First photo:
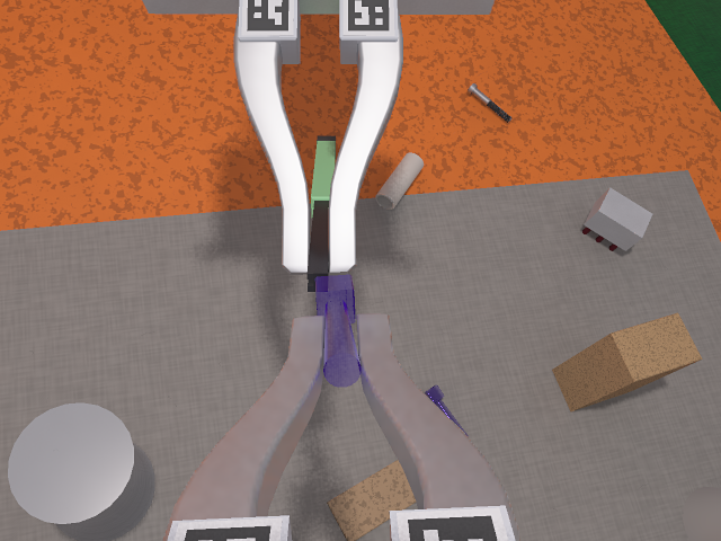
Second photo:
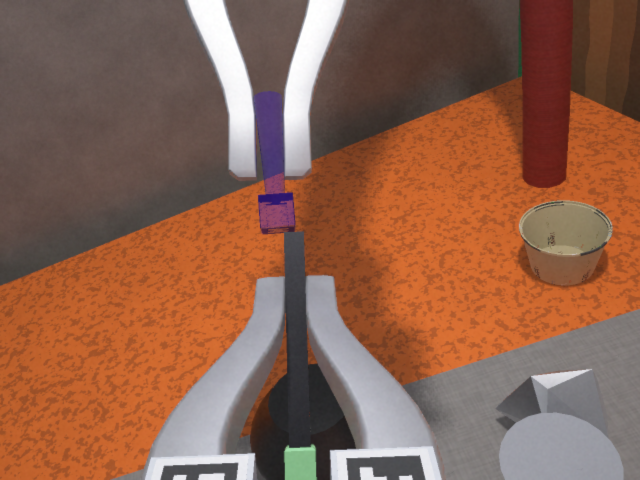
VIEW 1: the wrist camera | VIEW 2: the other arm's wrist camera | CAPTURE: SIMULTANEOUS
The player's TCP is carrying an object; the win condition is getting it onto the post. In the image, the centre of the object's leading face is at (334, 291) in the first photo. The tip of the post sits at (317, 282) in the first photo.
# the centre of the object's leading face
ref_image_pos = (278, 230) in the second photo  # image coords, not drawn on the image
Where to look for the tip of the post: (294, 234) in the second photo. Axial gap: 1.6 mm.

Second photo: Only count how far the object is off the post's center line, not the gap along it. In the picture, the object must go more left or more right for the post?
More right
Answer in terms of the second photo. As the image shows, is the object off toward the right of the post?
No
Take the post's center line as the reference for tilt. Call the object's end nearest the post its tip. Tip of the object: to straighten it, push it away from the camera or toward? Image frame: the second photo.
Toward
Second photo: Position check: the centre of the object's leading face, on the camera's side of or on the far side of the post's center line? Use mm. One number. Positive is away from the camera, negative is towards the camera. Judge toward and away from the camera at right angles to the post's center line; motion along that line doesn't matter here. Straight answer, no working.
2.0
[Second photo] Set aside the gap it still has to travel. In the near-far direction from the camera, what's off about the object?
It's too far from the camera.
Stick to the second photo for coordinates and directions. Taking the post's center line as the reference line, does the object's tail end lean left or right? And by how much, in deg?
Left, 3.1°
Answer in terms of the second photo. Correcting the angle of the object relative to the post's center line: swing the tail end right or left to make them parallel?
Right
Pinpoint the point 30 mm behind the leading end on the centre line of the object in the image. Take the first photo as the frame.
(340, 349)
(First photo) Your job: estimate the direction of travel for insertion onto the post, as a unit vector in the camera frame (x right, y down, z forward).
[-0.03, -0.44, 0.90]
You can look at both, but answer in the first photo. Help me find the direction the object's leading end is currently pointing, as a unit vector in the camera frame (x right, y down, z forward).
[-0.08, -0.40, 0.91]
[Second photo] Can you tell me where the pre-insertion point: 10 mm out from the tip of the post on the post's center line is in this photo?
(293, 198)
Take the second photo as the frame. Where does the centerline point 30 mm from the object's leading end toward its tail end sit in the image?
(269, 126)
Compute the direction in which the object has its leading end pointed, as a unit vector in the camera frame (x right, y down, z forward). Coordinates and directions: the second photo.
[0.09, 0.98, -0.16]
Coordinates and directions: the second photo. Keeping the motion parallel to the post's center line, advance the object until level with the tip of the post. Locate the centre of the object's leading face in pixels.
(278, 236)
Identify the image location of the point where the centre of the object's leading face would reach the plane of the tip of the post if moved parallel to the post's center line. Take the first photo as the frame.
(334, 289)
